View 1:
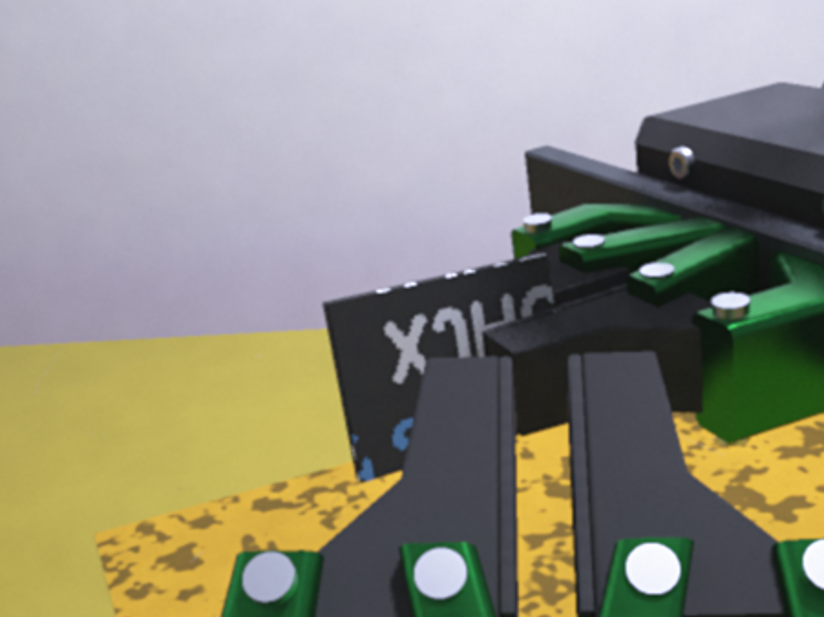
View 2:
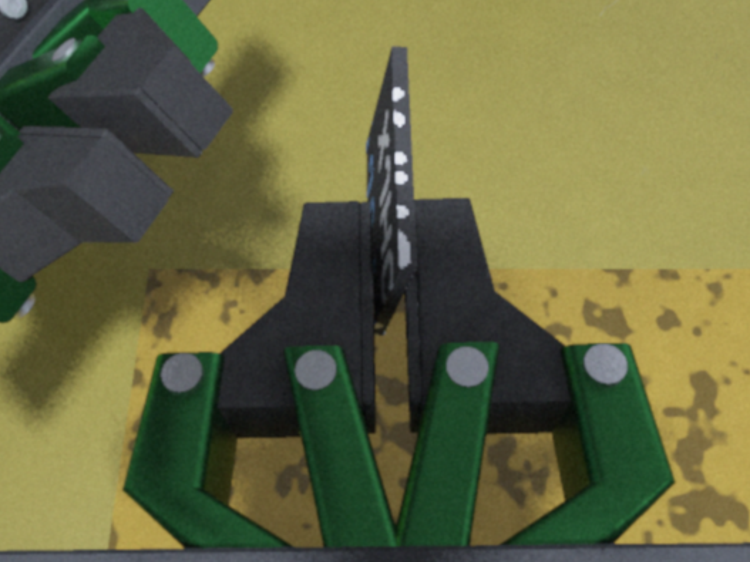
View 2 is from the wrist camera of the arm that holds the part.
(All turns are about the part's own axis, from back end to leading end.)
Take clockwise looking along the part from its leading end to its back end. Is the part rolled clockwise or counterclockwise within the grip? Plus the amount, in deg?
10° counterclockwise
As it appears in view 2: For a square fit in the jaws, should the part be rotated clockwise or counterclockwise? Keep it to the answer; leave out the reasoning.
Counterclockwise
